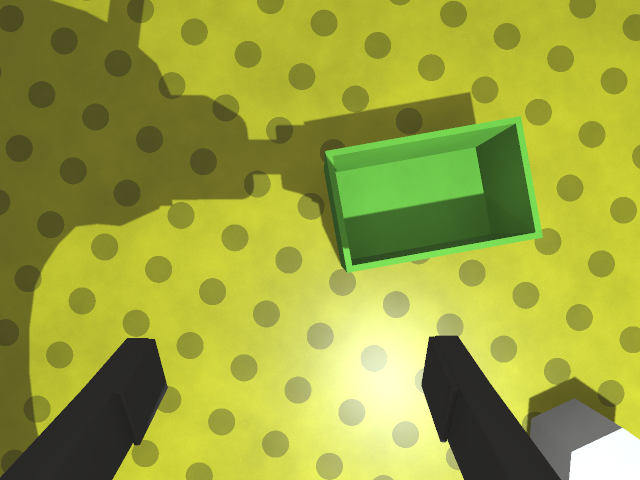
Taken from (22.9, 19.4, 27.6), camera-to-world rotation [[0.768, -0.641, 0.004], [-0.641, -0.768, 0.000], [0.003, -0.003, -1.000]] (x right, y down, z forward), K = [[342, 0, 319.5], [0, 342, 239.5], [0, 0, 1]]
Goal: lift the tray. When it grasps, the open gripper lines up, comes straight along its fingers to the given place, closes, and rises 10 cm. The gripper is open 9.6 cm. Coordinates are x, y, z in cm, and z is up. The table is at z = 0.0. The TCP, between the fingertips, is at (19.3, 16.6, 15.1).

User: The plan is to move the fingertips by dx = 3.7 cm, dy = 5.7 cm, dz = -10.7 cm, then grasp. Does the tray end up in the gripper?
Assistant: Yes.
